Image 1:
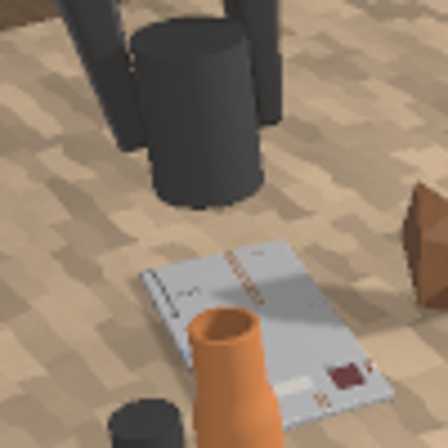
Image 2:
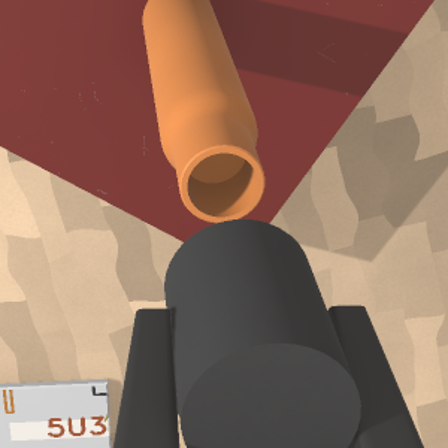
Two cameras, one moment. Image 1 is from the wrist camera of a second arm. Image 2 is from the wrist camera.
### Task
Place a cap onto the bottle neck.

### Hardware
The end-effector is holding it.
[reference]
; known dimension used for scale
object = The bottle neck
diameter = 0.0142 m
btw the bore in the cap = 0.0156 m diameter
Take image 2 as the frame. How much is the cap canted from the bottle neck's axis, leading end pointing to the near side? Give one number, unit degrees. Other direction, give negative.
0
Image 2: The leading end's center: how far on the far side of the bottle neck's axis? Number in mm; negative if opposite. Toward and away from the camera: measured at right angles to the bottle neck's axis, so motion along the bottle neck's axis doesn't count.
0.3
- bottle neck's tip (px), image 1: (223, 324)
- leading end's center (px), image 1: (209, 185)
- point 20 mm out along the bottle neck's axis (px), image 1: (210, 236)
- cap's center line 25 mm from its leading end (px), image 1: (191, 61)
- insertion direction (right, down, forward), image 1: [-0.01, 0.85, 0.53]
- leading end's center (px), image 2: (237, 283)
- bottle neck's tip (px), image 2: (222, 185)
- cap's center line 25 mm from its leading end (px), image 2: (264, 392)
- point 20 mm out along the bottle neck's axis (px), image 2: (237, 243)
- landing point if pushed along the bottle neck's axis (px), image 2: (214, 189)
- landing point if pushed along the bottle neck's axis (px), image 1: (228, 321)
